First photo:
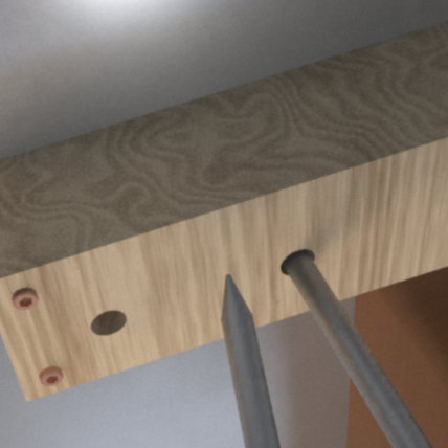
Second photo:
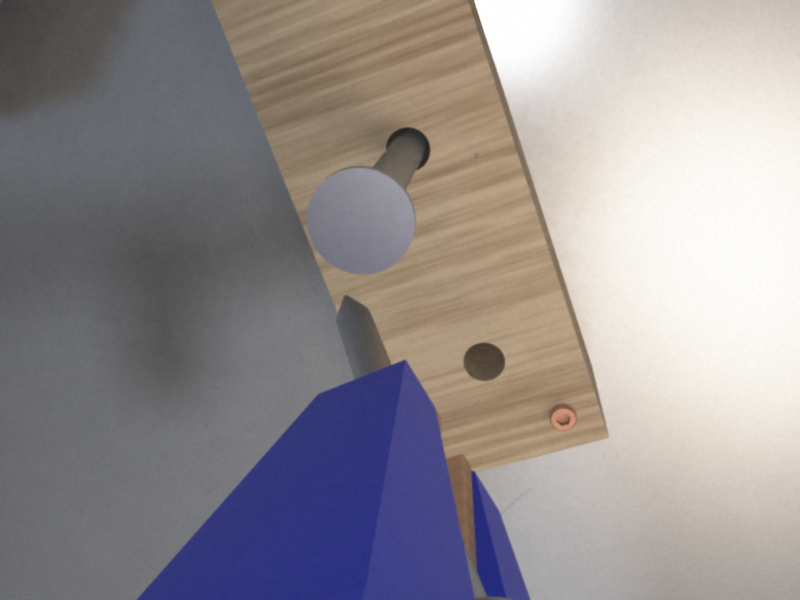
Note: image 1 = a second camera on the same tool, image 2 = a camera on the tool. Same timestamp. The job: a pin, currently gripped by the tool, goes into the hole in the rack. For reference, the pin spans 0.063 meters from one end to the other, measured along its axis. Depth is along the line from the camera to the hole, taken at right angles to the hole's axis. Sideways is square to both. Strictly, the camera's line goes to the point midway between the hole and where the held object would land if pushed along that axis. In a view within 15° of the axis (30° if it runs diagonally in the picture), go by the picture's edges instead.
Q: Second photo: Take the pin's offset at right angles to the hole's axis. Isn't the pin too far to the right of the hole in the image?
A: No

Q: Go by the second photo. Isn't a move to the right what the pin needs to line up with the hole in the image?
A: Yes

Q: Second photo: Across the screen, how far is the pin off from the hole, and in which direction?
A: 21.2 mm to the left

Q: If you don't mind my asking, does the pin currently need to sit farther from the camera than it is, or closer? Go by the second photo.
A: farther

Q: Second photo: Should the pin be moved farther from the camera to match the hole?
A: Yes

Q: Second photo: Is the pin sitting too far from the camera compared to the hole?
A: No

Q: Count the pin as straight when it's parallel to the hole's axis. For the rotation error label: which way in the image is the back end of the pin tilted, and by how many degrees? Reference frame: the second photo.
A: Right, 19°

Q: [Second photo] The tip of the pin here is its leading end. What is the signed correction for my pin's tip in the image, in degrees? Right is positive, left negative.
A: 19°

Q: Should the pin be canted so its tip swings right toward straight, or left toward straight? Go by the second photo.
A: Right
